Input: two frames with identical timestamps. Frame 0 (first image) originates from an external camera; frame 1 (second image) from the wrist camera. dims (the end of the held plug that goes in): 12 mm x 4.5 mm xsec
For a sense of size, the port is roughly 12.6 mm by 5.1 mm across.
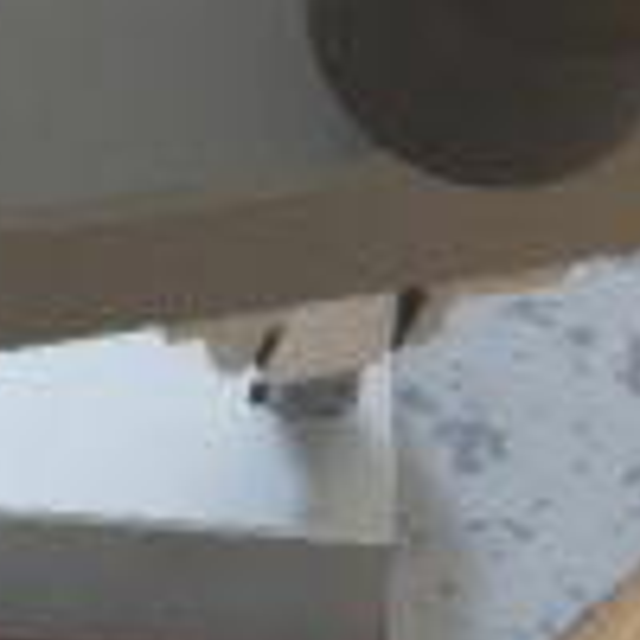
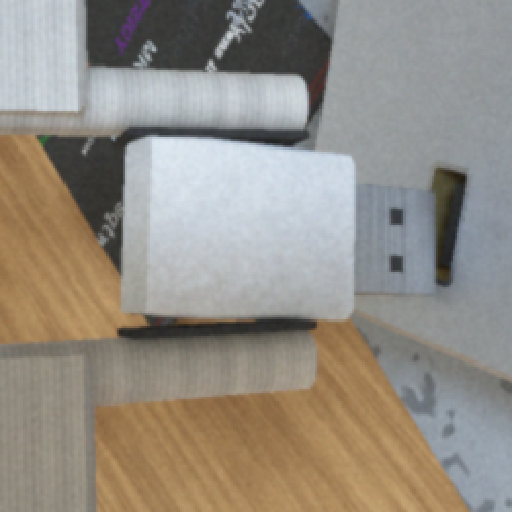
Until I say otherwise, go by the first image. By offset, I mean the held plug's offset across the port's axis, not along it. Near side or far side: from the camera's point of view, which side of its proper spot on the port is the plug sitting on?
Near side

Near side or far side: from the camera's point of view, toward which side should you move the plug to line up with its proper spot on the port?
Far side

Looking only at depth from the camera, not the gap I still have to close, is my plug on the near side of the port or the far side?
It's on the near side.

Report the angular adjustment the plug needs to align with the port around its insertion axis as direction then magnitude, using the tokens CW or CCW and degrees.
CW 16.9

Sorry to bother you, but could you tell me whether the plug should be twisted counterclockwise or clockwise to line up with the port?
Clockwise

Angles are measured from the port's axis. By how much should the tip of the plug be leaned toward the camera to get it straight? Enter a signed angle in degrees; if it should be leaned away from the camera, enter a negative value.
10.3°

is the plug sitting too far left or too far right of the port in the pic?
too far right
